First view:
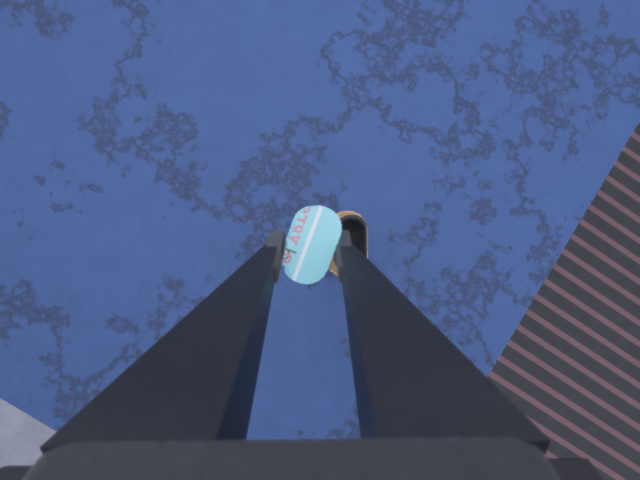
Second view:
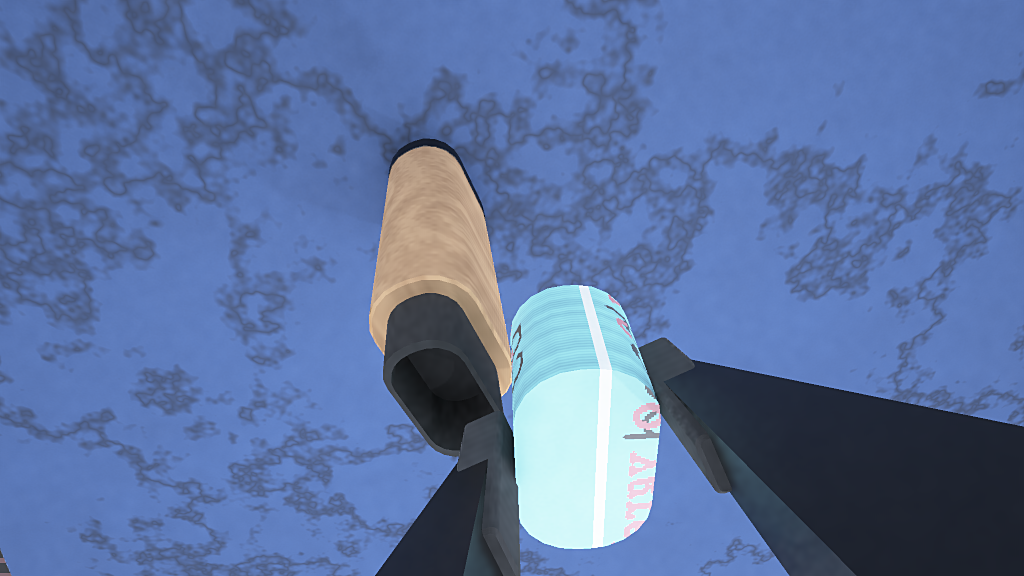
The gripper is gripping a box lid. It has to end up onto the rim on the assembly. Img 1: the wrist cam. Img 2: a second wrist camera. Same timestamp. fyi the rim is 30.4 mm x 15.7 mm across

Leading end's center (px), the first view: (307, 240)
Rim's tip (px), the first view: (352, 243)
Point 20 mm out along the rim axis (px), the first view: (359, 243)
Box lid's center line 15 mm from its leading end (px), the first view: (310, 243)
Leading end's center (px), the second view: (568, 370)
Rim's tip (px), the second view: (447, 402)
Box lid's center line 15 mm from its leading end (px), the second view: (578, 426)
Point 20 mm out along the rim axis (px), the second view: (450, 491)
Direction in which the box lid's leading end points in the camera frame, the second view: [-0.03, -0.48, 0.88]
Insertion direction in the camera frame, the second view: [-0.13, -0.54, 0.83]
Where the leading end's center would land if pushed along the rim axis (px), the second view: (566, 363)
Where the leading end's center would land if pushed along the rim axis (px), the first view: (306, 240)

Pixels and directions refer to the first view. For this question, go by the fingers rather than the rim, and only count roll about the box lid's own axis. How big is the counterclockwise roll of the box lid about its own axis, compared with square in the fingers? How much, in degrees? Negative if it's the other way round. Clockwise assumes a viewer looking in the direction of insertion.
-21

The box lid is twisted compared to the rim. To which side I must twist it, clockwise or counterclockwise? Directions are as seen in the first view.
Counterclockwise

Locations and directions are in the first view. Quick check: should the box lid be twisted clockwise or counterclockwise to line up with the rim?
counterclockwise

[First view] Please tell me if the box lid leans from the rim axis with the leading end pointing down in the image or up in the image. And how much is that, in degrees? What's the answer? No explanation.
6° up

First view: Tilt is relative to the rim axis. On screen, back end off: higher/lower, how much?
Lower, 6°

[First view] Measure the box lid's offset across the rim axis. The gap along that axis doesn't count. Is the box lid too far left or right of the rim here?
left

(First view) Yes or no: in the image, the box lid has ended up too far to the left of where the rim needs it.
Yes

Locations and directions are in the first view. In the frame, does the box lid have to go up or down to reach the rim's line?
It has to go down in the frame.

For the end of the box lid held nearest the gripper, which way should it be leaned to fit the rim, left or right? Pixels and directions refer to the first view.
left

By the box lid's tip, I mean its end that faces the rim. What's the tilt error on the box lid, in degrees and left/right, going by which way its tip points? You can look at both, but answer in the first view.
4° left

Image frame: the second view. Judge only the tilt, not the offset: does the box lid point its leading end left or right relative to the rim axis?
Right

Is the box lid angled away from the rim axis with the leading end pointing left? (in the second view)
No
